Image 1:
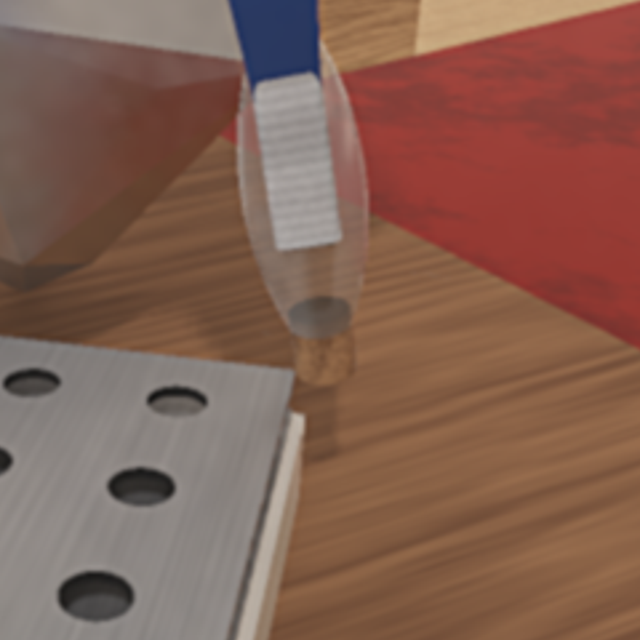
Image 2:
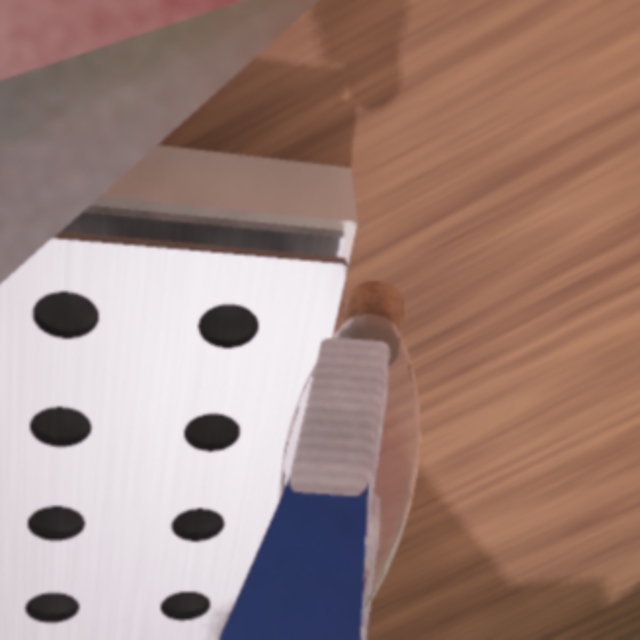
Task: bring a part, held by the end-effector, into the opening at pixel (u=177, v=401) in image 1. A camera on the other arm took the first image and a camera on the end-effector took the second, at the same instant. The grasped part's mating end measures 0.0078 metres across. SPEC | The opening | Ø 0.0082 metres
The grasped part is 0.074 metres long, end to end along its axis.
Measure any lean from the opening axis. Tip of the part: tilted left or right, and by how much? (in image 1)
Right by 11°

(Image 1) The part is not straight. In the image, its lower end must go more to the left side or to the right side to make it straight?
left

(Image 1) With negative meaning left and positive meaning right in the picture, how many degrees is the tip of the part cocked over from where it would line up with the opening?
11°

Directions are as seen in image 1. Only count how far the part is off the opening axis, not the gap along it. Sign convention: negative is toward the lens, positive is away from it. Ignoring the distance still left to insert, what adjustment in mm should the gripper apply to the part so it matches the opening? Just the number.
-6

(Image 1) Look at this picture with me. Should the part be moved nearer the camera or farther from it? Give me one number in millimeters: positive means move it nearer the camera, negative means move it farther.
+6 mm

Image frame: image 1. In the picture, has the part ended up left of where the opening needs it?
No
